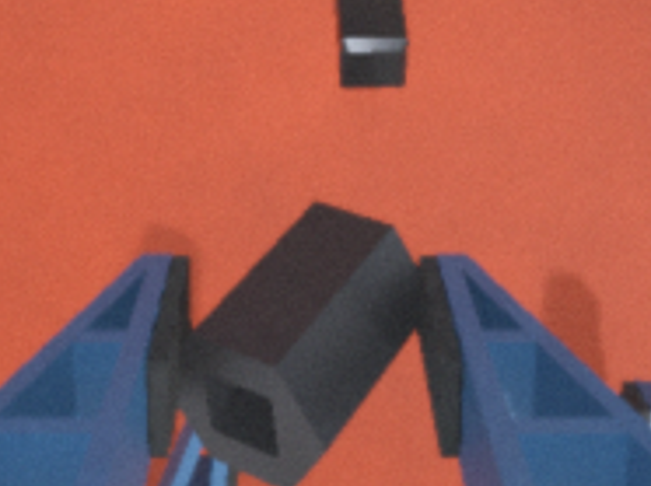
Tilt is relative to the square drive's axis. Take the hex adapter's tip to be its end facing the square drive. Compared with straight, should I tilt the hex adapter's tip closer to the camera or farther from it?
Closer to the camera.
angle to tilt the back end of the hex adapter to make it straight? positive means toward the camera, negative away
-12°
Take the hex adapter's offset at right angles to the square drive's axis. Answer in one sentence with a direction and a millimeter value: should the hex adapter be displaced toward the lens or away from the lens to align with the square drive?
It should be displaced 16 mm toward the lens.
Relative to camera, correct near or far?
Near
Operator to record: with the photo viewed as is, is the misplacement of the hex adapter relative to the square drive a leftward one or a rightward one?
Leftward
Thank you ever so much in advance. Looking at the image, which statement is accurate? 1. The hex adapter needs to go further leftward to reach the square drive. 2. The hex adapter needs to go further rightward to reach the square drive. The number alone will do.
2
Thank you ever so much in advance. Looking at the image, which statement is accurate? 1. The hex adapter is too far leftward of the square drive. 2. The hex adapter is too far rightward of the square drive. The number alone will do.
1
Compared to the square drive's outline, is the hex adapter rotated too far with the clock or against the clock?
against
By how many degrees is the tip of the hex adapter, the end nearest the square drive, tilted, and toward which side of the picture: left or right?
32° to the right
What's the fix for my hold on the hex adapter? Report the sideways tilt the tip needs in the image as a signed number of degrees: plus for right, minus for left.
-32°
